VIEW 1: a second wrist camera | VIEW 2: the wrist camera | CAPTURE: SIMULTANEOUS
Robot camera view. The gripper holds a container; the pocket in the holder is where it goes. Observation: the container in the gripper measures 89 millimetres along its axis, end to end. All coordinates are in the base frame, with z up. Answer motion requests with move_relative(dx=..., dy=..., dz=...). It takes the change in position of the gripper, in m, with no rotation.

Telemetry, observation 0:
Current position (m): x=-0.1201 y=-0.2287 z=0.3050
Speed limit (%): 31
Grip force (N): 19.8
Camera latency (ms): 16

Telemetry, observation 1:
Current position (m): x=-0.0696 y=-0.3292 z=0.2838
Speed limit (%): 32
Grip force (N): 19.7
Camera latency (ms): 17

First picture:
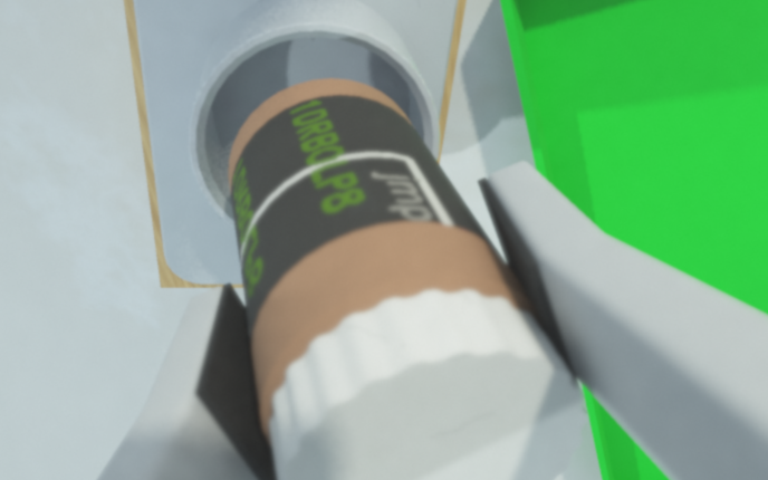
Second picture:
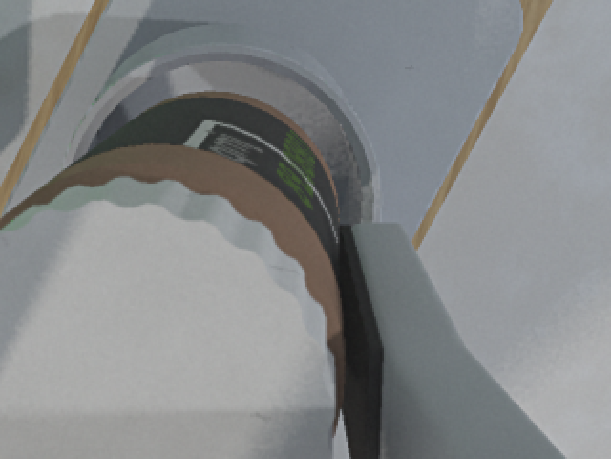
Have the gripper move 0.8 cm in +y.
move_relative(dx=0.0000, dy=0.0080, dz=0.0000)

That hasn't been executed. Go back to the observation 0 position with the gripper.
move_relative(dx=-0.0505, dy=0.1005, dz=0.0212)
